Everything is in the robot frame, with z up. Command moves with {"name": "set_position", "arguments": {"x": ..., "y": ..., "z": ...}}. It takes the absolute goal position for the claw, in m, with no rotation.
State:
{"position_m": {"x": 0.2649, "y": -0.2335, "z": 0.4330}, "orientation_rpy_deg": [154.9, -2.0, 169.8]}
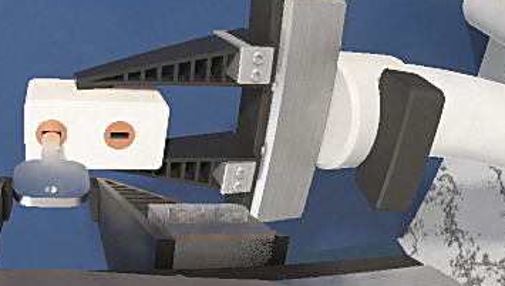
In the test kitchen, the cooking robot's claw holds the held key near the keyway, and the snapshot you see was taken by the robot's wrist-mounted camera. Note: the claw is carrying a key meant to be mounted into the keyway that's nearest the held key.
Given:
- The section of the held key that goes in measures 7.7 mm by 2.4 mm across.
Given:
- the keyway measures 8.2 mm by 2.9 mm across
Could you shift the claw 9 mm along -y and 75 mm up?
{"name": "set_position", "arguments": {"x": 0.2649, "y": -0.2425, "z": 0.5080}}
